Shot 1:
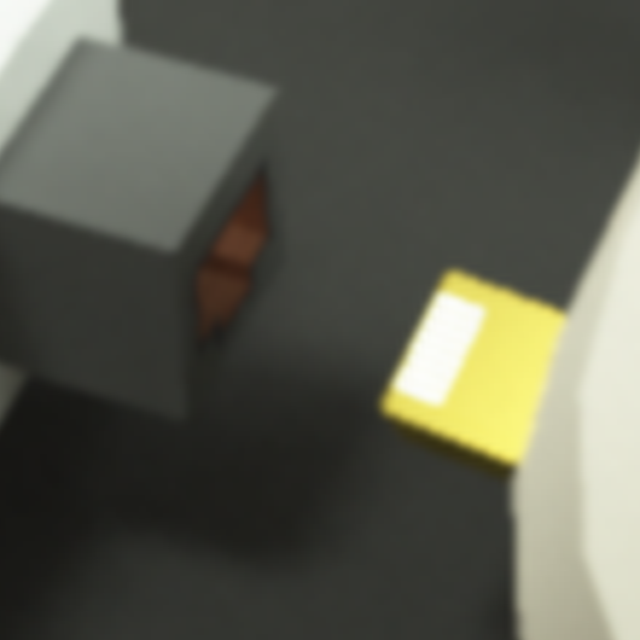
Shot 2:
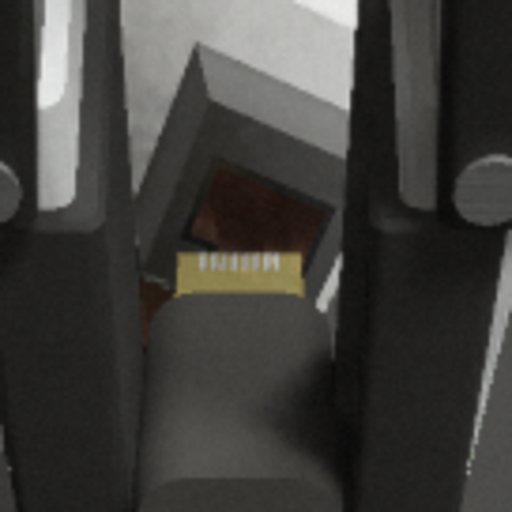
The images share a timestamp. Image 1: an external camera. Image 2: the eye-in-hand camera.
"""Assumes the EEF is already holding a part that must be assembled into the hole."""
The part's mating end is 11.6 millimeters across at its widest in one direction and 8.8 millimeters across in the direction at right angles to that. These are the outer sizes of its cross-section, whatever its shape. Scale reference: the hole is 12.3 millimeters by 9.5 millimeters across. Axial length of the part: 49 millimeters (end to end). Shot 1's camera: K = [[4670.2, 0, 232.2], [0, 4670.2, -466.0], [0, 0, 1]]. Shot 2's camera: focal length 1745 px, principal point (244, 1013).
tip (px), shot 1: (423, 355)
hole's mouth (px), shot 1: (232, 254)
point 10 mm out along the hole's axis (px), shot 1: (351, 289)
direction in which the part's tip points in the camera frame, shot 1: [-0.86, -0.27, 0.43]
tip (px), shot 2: (239, 288)
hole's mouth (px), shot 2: (258, 222)
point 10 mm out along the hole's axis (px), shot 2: (269, 263)
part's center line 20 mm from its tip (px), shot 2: (239, 377)
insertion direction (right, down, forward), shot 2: [-0.10, -0.72, 0.69]
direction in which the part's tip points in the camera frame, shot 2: [0.00, -0.69, 0.72]
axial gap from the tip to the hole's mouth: 17.4 mm
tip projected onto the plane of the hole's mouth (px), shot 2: (222, 215)
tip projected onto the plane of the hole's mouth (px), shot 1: (212, 293)

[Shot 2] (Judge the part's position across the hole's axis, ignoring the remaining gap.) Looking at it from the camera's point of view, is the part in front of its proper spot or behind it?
front

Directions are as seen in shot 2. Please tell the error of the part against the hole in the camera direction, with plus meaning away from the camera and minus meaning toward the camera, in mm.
-1.8 mm

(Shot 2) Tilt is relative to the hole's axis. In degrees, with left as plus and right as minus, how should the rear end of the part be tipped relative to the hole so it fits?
-5°

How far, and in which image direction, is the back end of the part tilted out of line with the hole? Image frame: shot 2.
5° to the left

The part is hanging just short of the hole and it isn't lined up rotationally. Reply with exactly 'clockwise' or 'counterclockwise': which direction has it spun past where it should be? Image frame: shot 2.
counterclockwise

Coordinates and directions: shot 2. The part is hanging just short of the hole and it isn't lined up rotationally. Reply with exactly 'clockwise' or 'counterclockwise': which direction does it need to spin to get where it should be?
clockwise

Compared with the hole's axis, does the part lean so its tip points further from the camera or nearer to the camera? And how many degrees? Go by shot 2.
further, 4°

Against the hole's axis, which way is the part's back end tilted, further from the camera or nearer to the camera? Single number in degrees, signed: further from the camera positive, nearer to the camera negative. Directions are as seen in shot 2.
-4

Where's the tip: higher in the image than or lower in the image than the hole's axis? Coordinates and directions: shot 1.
lower
